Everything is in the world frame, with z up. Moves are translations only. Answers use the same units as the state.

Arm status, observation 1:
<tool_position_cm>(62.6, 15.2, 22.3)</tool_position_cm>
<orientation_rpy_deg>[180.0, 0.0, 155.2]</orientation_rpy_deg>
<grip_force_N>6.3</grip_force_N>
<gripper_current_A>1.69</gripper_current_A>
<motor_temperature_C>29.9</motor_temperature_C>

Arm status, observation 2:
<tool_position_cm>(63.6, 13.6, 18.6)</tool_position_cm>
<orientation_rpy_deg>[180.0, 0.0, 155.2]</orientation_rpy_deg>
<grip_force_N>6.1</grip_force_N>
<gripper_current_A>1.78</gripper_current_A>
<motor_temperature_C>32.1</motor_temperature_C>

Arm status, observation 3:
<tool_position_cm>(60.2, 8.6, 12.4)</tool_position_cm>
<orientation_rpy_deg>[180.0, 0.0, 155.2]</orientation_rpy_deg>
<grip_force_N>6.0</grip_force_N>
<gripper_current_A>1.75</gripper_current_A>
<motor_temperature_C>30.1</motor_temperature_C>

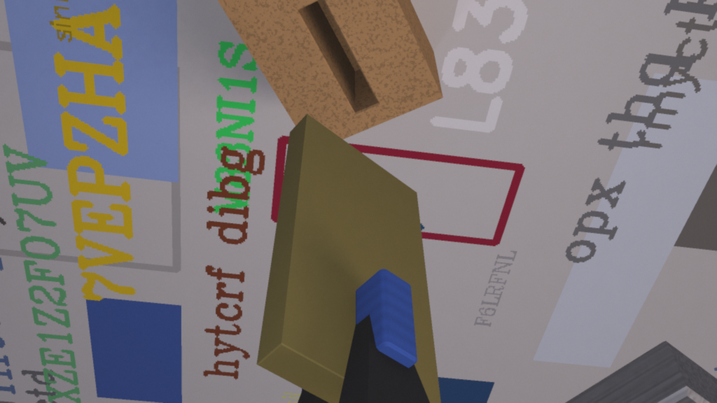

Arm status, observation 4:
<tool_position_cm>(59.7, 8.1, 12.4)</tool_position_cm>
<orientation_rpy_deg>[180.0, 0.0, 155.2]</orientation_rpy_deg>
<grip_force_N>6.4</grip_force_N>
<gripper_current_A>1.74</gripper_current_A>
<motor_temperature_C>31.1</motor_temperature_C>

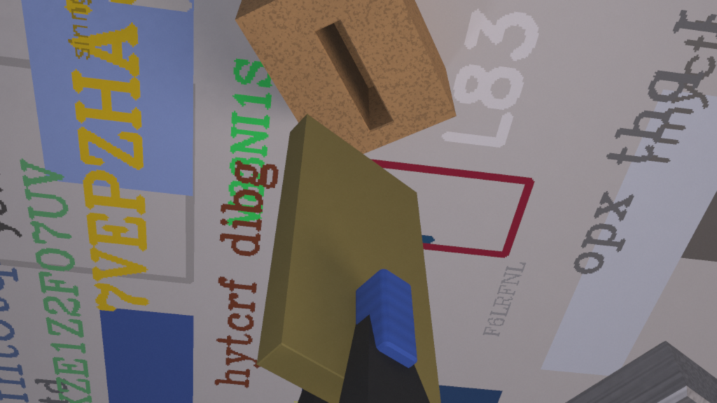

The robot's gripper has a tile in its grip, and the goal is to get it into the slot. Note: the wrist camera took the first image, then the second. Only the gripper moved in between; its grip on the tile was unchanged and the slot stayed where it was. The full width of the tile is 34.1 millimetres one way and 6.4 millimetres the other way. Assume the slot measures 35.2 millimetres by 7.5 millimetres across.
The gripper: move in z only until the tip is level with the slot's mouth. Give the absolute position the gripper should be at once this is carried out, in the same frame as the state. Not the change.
(59.7, 8.1, 8.0)
